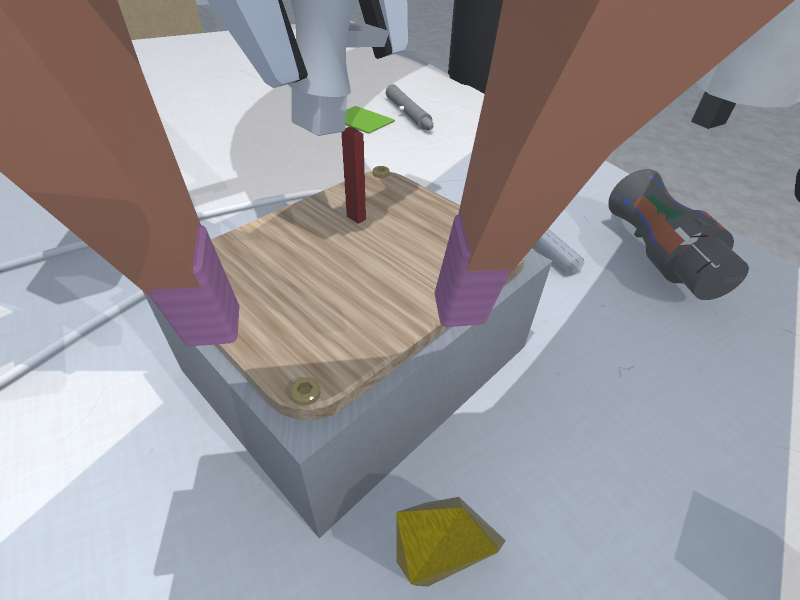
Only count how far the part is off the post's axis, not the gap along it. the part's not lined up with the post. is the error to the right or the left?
to the left
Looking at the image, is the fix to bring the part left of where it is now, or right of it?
The fix is to bring it right.
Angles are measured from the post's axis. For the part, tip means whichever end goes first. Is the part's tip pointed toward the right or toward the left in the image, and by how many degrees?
Toward the left, 8°
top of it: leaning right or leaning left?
right
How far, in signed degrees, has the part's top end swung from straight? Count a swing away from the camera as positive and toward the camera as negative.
+5°
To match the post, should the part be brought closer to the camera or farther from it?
Farther
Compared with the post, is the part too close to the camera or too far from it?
Too close
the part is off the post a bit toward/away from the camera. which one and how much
toward, 6.5 mm
